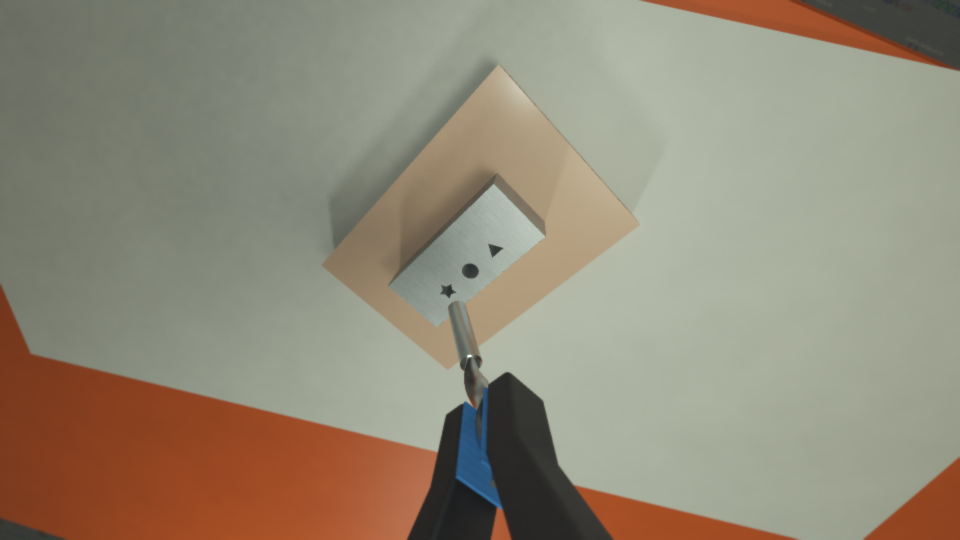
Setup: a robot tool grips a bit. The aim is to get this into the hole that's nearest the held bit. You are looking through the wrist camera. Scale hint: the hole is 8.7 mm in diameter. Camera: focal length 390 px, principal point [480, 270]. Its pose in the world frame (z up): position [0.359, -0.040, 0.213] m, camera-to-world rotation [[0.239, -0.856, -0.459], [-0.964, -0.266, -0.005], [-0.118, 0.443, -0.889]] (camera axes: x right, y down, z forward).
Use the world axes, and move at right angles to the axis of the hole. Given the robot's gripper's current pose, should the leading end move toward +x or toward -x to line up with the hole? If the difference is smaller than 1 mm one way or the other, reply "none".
-x
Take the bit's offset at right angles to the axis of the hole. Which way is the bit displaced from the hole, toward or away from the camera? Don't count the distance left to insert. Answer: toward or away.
toward
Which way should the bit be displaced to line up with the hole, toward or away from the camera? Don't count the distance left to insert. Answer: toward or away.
away
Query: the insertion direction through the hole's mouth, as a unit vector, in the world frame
[0.00, 0.00, -1.00]
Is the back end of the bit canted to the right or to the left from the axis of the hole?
Right
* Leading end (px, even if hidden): [456, 307]
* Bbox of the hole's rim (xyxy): [461, 263, 478, 278]
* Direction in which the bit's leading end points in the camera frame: [-0.19, -0.47, 0.86]
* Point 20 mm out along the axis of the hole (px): [464, 290]
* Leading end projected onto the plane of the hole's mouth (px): [469, 266]
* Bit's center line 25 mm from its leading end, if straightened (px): [444, 344]
